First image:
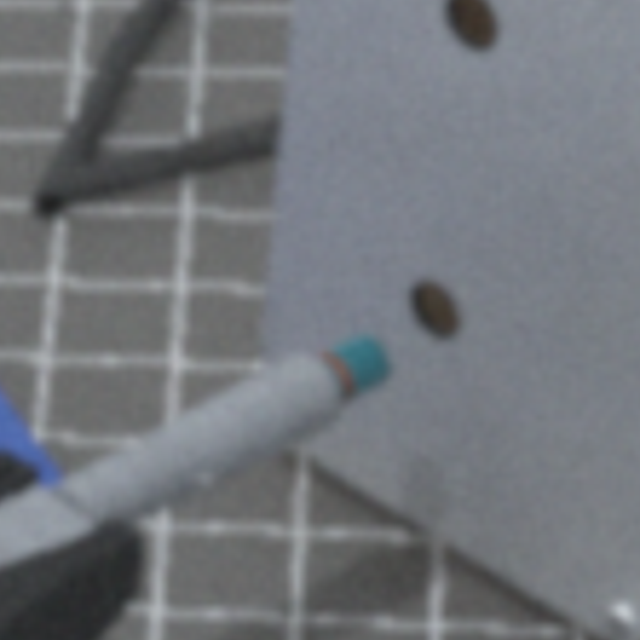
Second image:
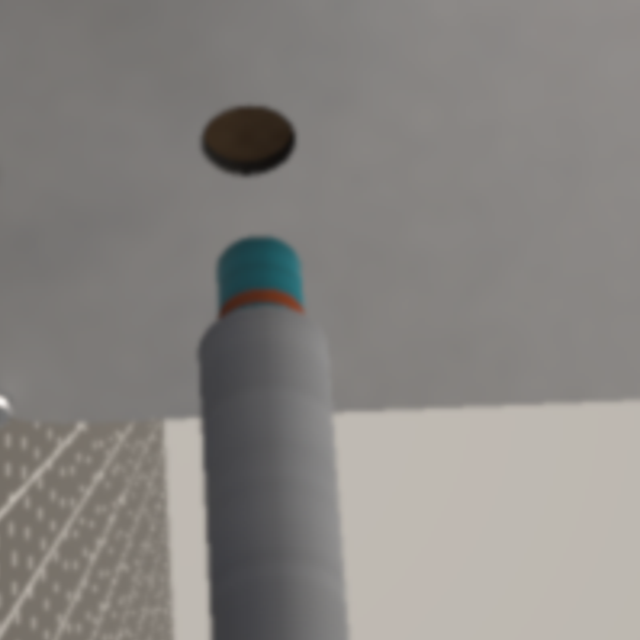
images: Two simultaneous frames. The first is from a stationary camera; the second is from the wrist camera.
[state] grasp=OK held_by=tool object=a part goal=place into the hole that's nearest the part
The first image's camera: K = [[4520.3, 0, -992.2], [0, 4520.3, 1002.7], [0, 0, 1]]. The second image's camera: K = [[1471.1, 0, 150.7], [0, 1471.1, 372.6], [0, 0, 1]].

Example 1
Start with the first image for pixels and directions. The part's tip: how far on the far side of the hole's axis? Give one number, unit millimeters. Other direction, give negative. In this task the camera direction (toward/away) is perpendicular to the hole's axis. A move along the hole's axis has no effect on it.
-1.4
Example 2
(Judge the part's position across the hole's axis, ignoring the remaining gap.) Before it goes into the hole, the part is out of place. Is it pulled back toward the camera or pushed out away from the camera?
Pulled back
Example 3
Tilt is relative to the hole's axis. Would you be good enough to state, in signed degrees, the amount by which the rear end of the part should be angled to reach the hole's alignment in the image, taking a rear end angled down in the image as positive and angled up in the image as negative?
+2.7°
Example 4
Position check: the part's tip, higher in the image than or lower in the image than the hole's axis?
lower
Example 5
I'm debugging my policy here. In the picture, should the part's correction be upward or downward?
Upward
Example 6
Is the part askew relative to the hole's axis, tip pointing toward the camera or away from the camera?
toward
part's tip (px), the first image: (372, 358)
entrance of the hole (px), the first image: (434, 310)
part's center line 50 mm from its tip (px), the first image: (79, 512)
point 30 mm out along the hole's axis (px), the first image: (273, 406)
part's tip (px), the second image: (258, 265)
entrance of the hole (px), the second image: (248, 141)
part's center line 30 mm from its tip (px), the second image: (274, 544)
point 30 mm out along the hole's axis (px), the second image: (262, 397)
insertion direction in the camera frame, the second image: [0.00, -0.79, 0.62]
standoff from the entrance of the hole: 13.9 mm
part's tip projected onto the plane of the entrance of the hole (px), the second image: (251, 156)
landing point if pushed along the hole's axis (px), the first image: (445, 314)
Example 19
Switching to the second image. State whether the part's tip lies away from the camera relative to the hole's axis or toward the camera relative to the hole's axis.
away
